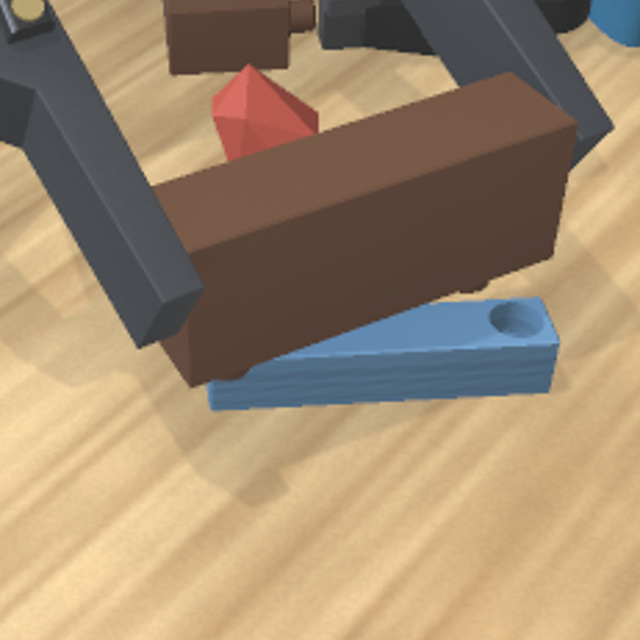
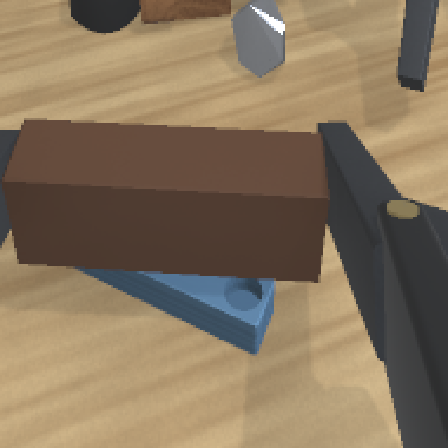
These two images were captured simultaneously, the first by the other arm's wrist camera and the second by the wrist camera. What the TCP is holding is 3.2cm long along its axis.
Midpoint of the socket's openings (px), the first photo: (377, 327)
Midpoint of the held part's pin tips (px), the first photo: (347, 322)
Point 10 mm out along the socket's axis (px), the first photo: (382, 278)
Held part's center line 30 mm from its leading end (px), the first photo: (358, 166)
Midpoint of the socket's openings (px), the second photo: (154, 251)
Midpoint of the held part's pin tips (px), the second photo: (171, 258)
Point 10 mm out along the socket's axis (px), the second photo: (152, 222)
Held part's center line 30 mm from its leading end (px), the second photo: (167, 162)
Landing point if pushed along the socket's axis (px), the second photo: (171, 261)
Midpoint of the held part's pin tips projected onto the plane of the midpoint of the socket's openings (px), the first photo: (347, 327)
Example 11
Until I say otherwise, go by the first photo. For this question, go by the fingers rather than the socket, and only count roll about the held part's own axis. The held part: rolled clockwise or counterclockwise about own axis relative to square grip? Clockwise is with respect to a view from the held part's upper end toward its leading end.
Clockwise
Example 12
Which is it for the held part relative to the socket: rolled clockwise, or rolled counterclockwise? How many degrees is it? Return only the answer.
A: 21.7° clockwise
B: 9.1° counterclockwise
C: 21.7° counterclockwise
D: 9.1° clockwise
C
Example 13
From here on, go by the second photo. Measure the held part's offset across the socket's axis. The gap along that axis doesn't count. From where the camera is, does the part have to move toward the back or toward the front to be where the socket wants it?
back
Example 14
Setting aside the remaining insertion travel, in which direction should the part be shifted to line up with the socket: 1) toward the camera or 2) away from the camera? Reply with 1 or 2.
2
